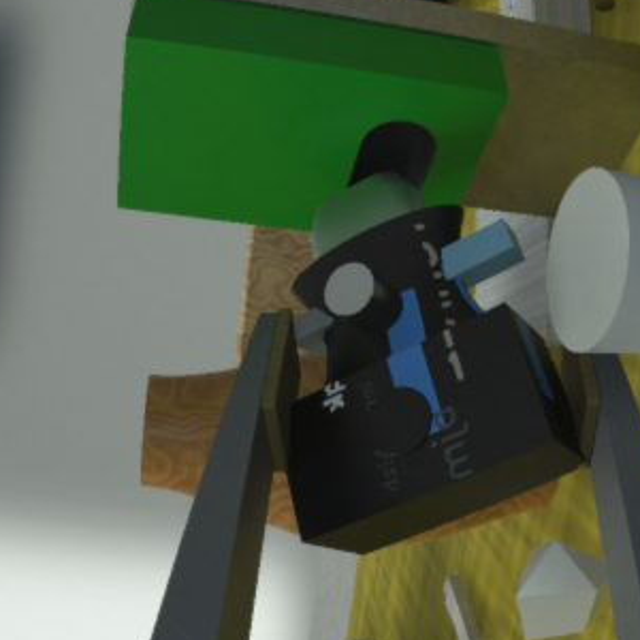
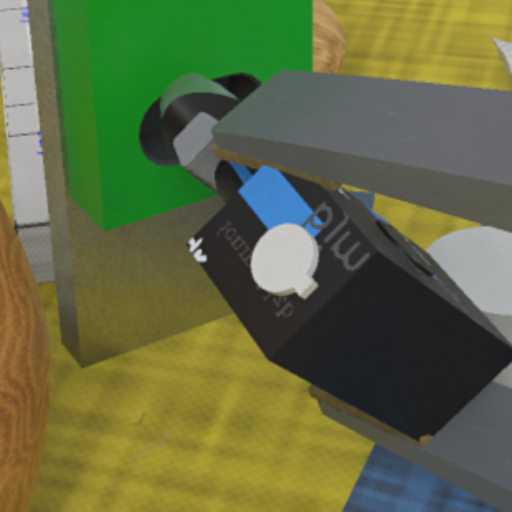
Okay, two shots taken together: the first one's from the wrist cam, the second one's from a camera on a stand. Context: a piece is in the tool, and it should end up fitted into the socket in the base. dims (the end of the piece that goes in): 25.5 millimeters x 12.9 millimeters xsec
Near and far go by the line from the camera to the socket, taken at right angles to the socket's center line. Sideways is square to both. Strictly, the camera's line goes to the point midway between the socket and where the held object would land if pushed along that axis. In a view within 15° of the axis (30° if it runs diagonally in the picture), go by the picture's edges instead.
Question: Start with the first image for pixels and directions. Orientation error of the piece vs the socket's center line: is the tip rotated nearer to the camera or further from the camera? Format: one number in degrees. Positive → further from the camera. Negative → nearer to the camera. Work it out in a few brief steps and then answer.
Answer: If it were straight, the piece would be seen about 48° from end-on
It's seen about 54° from end-on
Its tail end leans 54 - 48 = 6° further from the camera, so its tip points nearer to the camera
=> -6
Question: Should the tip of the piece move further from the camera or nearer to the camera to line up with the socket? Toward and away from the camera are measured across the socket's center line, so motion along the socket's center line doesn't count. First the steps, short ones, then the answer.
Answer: The first image: tip at [360, 198], socket at [390, 169]
The second image: tip at [200, 108], socket at [204, 119]
Let g be the gap along the axis, d the offset away from the first image's camera, and s the offset to the right in the first image
s ≈ -6.8 mm
In the first image it looks 5.5 mm out along the axis: 0.72 g + 0.69 d + 0.02 s = 5.5
In the second image it looks -1.8 mm out along the axis: 0.63 g - 0.36 d + 0.69 s = -1.8
Solving: g = 5.8 mm, d = 2.1 mm
=> nearer
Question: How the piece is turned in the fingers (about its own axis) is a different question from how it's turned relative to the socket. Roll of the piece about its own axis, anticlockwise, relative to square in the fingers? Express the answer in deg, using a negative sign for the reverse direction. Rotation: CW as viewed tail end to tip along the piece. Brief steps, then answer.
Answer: Across its tip, its midline runs from [321, 220] to [401, 177]
Square in the fingers, that would run from [314, 209] to [406, 188]
So it's rolled about 26° anticlockwise
=> 26
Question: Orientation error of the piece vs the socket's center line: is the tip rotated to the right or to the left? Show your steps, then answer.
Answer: Tip at [360, 198]
50 mm back along its center line: [422, 416]
If it were straight, that would be at [372, 411]
The difference has a component of 50.2 px to the right
At about 5.64 px/mm, that's 50.2 / 5.64 = 8.9 mm
Its tail end leans asin(8.9 / 50) = 10° that way, so its tip points to the left
=> left
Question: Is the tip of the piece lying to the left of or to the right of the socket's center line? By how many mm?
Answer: 6.8 mm left
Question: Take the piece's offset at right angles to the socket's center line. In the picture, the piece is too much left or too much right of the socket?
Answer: Too much left
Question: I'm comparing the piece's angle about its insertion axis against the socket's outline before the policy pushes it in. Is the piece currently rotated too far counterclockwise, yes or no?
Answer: No.
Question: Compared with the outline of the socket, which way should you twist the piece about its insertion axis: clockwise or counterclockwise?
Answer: Twist it counterclockwise.
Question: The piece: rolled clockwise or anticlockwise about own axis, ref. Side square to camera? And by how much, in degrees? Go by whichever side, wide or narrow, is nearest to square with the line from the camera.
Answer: 21° anticlockwise
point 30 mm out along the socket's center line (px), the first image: [400, 284]
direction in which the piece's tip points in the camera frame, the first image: [-0.26, -0.79, 0.56]
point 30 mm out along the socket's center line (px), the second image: [289, 184]
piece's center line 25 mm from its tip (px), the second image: [265, 188]
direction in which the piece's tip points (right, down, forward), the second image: [-0.42, -0.56, 0.71]
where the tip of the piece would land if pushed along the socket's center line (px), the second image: [185, 97]
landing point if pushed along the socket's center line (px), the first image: [359, 178]
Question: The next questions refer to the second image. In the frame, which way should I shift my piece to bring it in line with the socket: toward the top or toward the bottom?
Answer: bottom
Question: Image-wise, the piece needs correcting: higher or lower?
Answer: Lower
